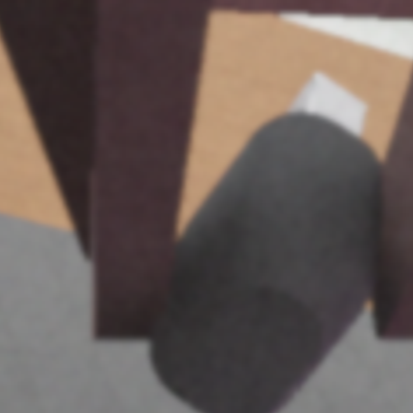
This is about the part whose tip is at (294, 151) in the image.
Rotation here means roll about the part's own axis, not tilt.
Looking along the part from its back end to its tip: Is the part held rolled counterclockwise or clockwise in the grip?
Clockwise

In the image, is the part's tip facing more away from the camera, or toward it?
Away
